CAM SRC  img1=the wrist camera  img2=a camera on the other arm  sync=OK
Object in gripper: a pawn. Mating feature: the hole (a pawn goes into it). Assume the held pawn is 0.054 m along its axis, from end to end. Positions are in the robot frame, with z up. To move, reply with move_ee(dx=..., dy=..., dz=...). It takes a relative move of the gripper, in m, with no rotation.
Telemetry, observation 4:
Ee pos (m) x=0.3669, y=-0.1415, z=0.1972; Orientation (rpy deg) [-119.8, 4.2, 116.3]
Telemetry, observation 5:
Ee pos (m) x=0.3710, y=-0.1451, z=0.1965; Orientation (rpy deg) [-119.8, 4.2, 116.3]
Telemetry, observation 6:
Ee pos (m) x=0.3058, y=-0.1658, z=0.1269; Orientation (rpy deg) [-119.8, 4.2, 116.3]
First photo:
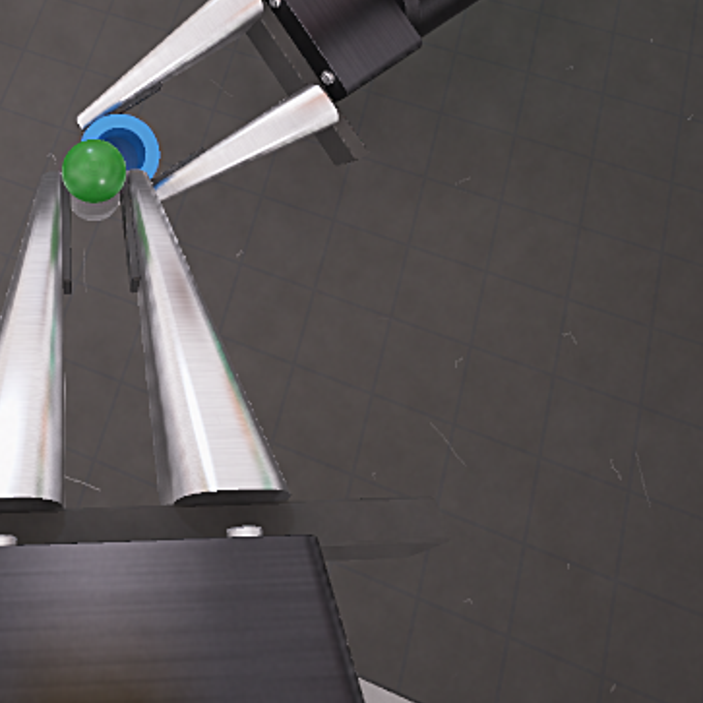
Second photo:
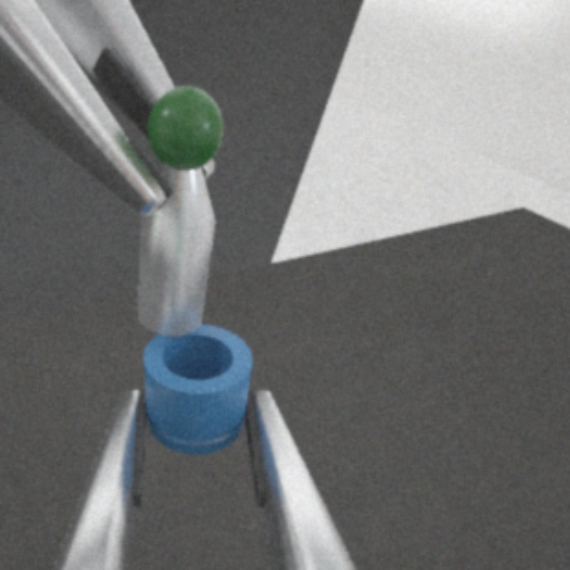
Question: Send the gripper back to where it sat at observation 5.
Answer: move_ee(dx=0.0652, dy=0.0207, dz=0.0696)

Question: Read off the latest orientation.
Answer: [-119.8, 4.2, 116.3]
